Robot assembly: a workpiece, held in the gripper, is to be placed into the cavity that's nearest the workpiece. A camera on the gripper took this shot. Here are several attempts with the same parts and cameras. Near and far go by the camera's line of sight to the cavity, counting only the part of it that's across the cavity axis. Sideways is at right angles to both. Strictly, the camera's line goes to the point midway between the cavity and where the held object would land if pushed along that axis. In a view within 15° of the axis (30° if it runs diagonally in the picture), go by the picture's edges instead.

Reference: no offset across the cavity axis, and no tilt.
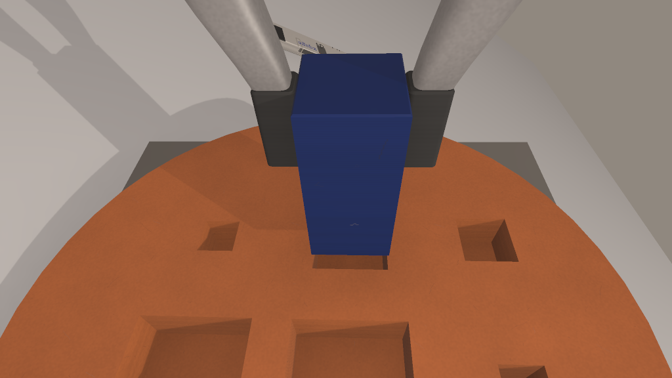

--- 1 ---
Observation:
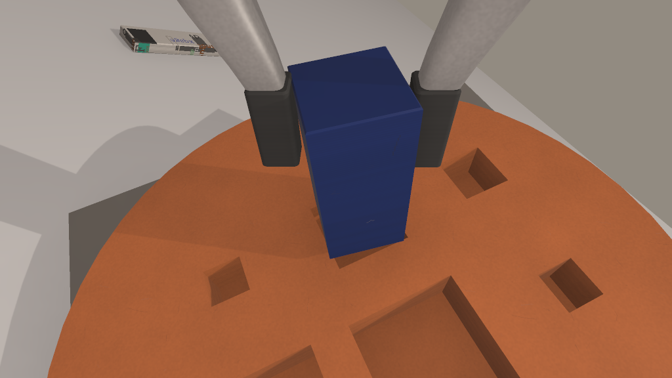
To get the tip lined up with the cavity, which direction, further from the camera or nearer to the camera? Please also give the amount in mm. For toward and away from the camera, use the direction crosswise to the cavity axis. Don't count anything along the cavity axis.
0.0 mm
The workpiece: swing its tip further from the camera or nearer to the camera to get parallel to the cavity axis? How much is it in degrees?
3.2 deg further
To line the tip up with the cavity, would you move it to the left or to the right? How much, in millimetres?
0.0 mm
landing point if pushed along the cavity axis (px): (357, 222)

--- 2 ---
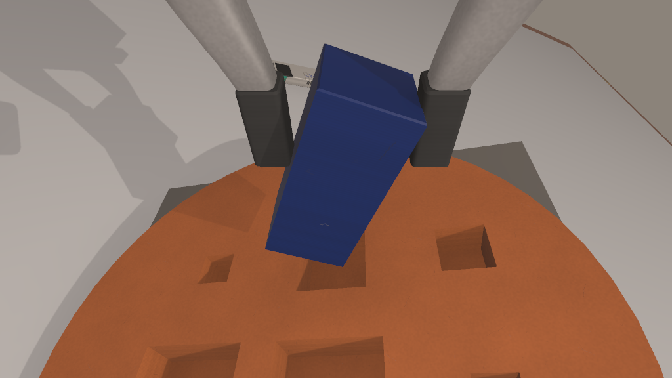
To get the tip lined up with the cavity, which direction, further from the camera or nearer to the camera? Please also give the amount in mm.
0.8 mm further
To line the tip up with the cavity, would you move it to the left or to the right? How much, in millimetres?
3.6 mm right
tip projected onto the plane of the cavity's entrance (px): (323, 263)

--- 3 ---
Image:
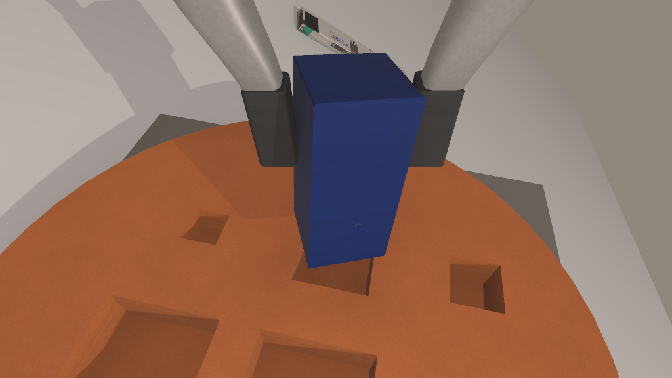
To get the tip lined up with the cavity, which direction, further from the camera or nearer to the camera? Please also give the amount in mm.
3.0 mm nearer
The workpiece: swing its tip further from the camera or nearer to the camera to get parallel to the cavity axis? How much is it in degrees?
8.4 deg further
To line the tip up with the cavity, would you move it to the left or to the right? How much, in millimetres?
0.9 mm right
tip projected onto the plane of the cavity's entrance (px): (335, 245)

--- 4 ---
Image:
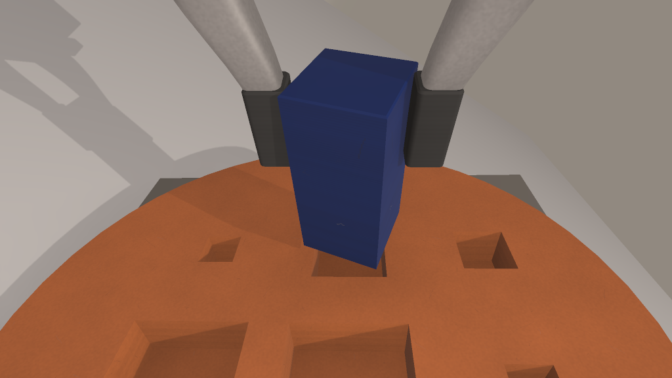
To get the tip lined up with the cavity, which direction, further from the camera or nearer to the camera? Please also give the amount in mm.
2.2 mm further
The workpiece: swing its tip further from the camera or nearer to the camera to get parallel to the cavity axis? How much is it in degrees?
8.4 deg nearer
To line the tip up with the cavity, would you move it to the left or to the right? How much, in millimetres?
1.5 mm left
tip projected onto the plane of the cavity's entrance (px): (353, 253)

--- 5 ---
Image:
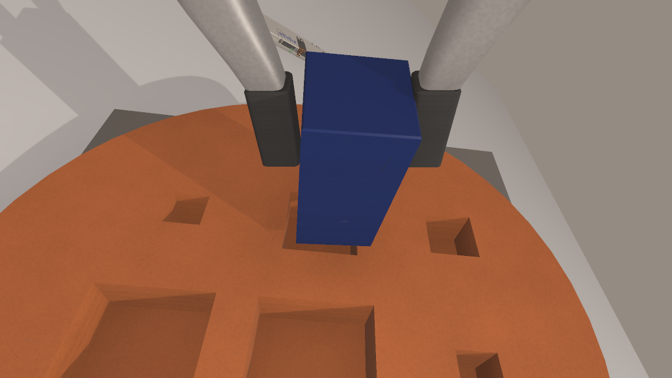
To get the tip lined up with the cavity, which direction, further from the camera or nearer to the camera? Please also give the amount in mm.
0.4 mm nearer
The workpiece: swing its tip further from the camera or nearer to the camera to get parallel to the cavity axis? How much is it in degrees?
8.8 deg nearer
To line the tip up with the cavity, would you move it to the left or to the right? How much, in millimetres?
3.4 mm left
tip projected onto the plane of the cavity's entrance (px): (331, 222)

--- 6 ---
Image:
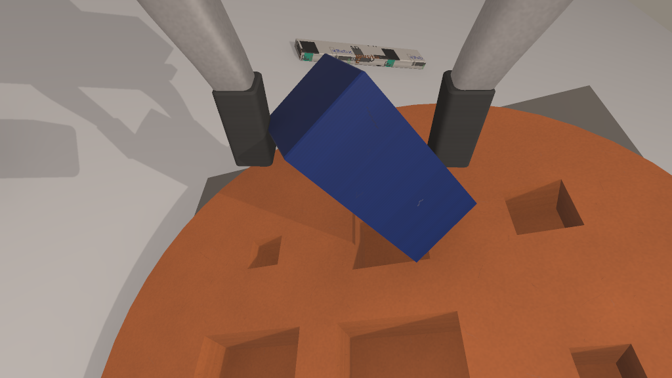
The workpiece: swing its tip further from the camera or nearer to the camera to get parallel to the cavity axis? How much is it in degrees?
4.0 deg further
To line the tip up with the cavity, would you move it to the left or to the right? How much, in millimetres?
13.2 mm left
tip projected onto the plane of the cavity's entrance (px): (427, 223)

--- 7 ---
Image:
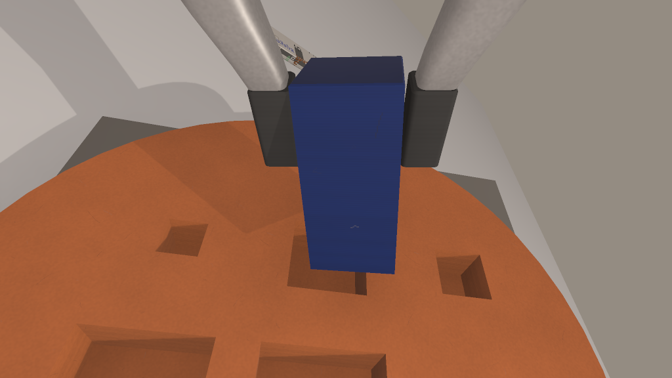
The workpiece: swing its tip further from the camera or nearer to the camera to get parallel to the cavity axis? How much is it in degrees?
10.8 deg further
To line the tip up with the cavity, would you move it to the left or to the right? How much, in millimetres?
6.7 mm left
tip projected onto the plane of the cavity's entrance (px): (349, 258)
